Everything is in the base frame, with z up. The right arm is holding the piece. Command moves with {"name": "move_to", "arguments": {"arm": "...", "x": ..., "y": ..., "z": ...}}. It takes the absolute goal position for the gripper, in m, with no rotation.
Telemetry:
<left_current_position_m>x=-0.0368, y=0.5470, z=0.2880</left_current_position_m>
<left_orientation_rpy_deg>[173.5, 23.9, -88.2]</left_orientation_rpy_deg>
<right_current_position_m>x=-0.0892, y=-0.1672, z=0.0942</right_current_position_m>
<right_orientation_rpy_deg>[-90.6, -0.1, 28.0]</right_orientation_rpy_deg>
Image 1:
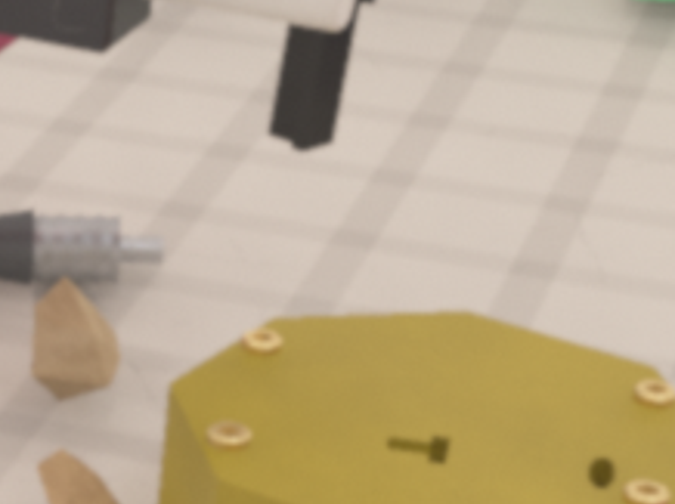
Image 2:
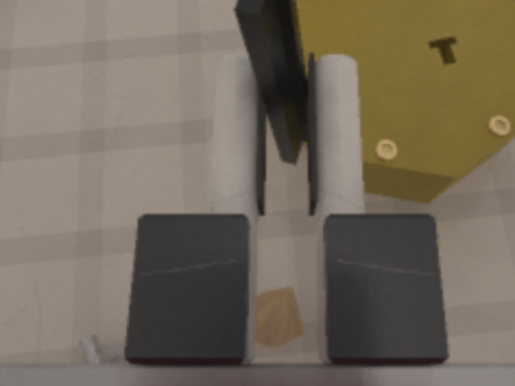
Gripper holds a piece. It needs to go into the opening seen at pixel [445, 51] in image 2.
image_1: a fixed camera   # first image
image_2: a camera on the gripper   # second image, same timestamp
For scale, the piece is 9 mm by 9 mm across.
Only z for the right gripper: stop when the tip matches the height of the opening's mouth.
{"name": "move_to", "arguments": {"arm": "right", "x": -0.0892, "y": -0.1672, "z": 0.0681}}
